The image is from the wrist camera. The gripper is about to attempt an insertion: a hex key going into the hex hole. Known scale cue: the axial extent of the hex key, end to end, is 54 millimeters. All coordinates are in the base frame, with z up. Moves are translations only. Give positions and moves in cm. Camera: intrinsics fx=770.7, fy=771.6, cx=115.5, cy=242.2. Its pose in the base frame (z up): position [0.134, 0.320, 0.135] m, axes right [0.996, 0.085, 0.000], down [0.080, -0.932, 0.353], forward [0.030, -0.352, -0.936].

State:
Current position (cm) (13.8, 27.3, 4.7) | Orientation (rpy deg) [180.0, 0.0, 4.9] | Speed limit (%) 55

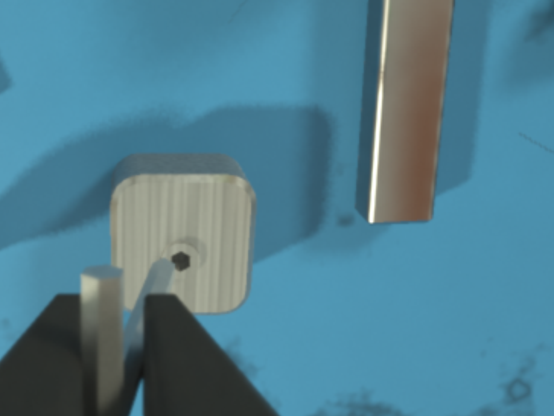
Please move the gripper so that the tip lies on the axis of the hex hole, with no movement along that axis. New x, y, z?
(14.5, 26.2, 4.7)

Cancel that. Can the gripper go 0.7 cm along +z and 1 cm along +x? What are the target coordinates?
(14.8, 27.3, 5.4)

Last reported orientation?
[180.0, 0.0, 4.9]
